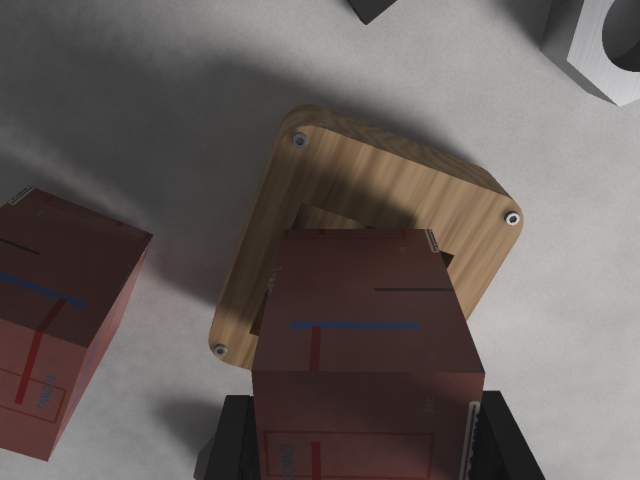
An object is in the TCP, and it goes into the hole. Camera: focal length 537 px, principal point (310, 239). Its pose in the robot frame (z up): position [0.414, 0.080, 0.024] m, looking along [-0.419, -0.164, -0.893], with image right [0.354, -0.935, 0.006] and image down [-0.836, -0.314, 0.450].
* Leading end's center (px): (355, 292)
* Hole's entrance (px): (348, 295)
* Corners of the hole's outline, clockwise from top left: (301, 202), (454, 255), (387, 374), (248, 333)
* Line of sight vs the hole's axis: 33 degrees
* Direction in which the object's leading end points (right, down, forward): [0.04, -0.44, 0.90]
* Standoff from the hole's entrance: 2.5 mm
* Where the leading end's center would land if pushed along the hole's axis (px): (354, 288)
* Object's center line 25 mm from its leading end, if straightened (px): (362, 340)
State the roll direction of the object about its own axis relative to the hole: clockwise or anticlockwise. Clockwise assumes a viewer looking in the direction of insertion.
Anticlockwise
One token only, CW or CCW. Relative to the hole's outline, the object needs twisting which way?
CW
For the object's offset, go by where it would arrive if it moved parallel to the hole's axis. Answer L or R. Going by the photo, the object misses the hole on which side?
R
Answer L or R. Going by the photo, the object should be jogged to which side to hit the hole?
L
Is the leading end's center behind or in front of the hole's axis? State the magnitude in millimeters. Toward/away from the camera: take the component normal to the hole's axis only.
2.4 mm in front
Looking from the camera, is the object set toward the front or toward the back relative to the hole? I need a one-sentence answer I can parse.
It is set toward the front.
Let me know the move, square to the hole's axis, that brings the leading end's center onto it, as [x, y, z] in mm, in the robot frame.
[-3.3, 1.0, 0.0]
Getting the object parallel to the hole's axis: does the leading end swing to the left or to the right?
Left
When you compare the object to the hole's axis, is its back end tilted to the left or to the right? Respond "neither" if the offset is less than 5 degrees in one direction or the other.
neither
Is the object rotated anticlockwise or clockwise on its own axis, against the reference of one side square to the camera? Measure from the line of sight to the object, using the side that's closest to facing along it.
Clockwise
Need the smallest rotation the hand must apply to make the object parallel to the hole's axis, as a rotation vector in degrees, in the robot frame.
[3, 0, 0]
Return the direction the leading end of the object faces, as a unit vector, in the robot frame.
[0.00, -0.05, -1.00]
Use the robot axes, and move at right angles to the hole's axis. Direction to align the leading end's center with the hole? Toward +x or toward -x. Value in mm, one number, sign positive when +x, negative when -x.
-3.3
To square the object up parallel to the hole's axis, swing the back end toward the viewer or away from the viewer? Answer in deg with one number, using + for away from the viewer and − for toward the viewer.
1
